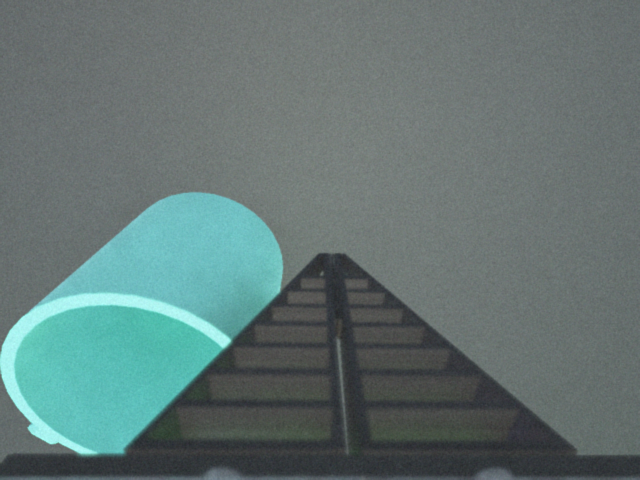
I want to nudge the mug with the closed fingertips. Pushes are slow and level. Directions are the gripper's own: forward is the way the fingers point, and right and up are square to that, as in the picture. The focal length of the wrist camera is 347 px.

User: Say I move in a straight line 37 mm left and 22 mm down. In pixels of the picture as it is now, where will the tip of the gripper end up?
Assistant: [222, 315]

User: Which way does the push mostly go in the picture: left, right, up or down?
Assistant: left

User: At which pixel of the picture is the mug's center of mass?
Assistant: [175, 311]

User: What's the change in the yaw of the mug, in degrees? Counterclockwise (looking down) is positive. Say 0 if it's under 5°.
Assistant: 0
